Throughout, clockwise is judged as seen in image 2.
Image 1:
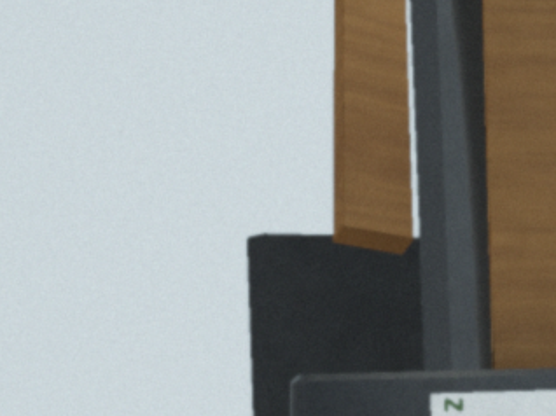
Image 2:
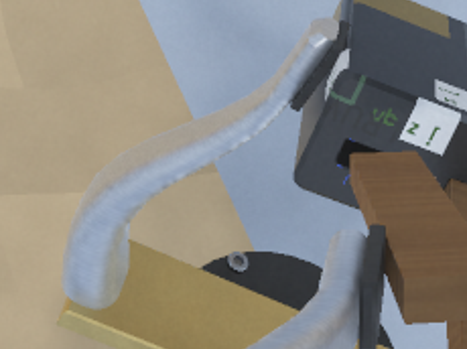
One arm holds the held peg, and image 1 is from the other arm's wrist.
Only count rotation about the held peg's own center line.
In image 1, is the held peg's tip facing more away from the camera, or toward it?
Toward
